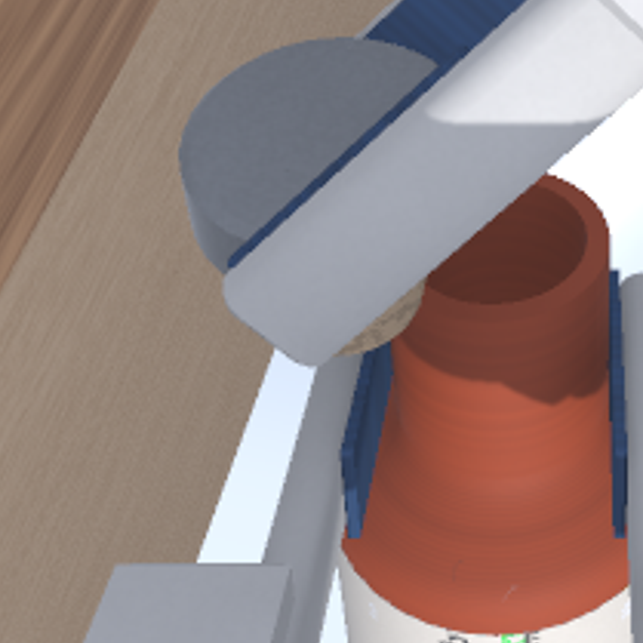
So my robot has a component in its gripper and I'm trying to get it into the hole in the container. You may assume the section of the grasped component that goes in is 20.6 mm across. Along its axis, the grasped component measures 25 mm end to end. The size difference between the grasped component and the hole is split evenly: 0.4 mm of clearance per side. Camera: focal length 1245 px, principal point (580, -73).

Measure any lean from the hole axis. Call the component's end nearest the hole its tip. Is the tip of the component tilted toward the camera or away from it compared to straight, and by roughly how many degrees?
Away from the camera, 9.2°

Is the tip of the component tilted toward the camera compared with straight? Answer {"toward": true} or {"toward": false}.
{"toward": false}

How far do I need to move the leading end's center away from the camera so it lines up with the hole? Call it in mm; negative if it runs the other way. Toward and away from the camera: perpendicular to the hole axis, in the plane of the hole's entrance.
7

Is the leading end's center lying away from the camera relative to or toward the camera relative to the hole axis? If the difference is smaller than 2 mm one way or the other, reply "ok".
toward

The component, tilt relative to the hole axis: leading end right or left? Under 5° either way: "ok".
ok

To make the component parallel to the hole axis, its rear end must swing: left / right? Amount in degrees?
1.5° left
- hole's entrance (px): (496, 238)
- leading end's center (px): (345, 288)
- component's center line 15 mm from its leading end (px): (336, 196)
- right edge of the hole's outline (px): (586, 228)
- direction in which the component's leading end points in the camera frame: [-0.05, 0.80, 0.59]
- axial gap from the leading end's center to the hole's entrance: 2 mm
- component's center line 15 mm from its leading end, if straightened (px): (332, 180)
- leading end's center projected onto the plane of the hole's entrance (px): (346, 300)
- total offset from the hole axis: 19 mm
